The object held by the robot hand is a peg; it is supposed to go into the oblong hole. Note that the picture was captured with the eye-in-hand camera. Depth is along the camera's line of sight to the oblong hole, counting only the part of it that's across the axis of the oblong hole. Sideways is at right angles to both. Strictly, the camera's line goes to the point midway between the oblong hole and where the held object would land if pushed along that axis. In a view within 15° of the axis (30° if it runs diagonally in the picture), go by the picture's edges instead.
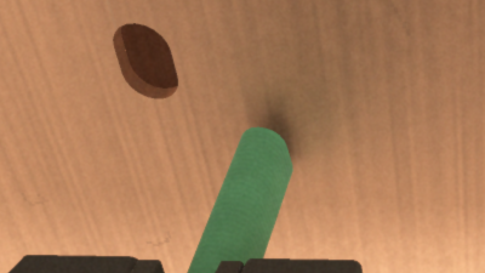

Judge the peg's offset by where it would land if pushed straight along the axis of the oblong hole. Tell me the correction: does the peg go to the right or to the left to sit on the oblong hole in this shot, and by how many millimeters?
To the left, 14 millimeters
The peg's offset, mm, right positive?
14 mm
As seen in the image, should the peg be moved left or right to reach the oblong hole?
Left
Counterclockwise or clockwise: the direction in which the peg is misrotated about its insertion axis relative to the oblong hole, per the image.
counterclockwise
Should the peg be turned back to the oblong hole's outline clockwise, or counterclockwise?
clockwise
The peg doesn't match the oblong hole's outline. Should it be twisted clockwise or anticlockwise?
clockwise
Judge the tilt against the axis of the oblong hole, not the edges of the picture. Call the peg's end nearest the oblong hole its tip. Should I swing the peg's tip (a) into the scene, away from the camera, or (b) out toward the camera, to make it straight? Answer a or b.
a
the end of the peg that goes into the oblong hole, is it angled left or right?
left
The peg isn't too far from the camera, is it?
Yes, it is.
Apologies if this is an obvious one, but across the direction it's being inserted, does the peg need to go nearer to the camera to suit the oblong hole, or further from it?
nearer
